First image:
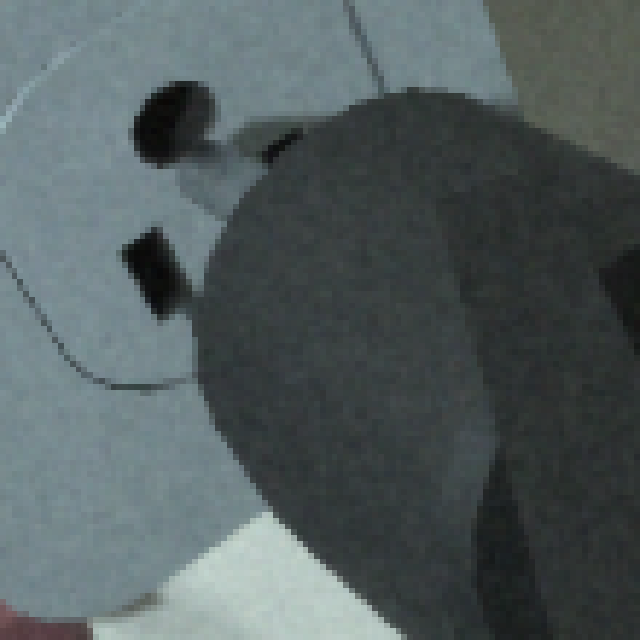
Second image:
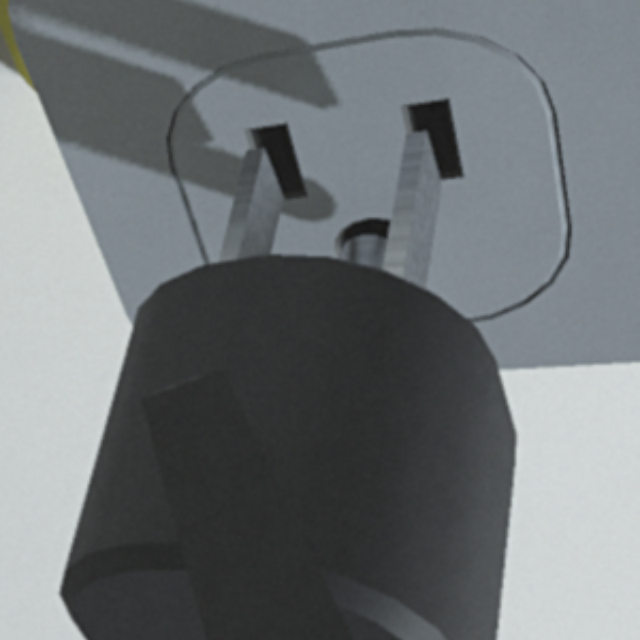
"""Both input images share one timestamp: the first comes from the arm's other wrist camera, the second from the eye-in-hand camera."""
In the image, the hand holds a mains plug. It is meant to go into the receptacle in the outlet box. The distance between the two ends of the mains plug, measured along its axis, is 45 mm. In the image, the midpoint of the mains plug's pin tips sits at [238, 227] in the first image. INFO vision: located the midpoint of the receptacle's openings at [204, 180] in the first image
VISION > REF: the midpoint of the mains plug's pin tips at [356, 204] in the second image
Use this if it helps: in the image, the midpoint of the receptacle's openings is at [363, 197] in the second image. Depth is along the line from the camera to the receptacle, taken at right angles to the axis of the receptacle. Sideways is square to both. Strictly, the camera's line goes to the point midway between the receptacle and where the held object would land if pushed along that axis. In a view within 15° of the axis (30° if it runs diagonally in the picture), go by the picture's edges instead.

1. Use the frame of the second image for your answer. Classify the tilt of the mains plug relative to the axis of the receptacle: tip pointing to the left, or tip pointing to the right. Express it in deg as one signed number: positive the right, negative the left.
3
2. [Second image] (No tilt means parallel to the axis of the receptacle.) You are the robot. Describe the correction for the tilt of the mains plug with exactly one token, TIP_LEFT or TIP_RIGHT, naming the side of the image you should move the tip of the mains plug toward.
TIP_LEFT
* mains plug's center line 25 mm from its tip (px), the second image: [309, 449]
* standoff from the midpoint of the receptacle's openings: 0.004 m
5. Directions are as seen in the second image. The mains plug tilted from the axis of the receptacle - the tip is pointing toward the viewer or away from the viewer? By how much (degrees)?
toward, 8°
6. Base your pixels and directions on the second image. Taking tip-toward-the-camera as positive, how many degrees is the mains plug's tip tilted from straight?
8 degrees
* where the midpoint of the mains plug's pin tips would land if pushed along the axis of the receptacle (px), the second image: [360, 177]
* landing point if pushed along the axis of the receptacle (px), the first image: [214, 203]
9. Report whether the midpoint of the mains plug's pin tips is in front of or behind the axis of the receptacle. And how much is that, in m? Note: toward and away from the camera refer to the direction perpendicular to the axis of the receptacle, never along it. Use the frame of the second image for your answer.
in front, 0.002 m
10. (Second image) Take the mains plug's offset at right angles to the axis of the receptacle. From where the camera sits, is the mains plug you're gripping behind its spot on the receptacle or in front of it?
In front
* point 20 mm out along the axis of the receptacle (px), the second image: [345, 362]
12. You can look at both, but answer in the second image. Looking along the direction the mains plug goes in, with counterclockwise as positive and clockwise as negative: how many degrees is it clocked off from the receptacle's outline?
2°
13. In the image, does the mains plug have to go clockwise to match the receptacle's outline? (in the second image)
Yes.
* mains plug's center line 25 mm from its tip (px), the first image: [455, 373]
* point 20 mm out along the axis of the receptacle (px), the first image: [354, 326]
